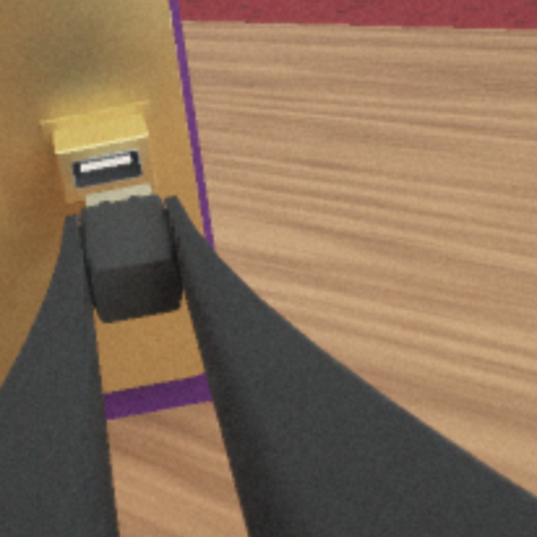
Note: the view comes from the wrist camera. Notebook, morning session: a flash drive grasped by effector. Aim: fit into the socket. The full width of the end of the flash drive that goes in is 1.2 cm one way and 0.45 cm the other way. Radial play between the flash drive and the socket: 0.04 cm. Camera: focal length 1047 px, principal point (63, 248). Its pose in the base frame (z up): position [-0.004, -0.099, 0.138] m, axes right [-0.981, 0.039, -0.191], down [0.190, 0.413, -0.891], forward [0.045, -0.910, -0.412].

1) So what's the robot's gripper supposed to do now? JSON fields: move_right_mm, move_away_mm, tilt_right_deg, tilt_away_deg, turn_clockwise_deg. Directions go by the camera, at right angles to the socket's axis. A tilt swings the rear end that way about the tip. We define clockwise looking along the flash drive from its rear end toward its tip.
{"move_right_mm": -1.0, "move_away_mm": -3.2, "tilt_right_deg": 1, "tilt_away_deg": 0, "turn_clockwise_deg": 0}
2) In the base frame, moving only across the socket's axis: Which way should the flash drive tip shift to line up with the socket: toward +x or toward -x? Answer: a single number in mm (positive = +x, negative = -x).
1.1
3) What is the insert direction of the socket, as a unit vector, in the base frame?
[0.00, -1.00, 0.00]
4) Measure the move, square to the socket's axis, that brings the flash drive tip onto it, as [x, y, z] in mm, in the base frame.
[1.1, 0.0, 3.1]
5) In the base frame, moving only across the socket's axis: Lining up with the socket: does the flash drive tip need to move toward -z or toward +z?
+z
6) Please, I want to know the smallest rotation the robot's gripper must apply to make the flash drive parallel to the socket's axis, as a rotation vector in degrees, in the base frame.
[0, 0, 1]
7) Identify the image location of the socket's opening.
(106, 169)
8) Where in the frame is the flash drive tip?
(119, 199)
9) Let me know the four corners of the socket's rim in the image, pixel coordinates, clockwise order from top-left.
(71, 163), (137, 150), (142, 175), (76, 188)
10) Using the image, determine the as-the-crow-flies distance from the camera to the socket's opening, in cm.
19.9 cm
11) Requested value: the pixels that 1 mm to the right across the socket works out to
5.3
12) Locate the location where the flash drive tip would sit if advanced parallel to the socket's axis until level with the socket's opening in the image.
(115, 183)
